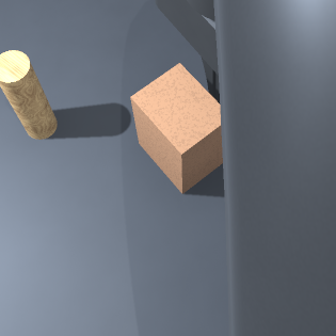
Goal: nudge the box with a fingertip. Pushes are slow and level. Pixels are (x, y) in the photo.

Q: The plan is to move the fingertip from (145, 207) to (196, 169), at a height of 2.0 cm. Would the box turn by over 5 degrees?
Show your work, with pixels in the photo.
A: In the photo, it goes mostly right.
The center of mass is at (181, 131). Projected to the push's height, it's at (181, 143).
The push's line passes below the center of mass.
Pushing right, below the center of mass, turns it counterclockwise.
Answer: Yes.
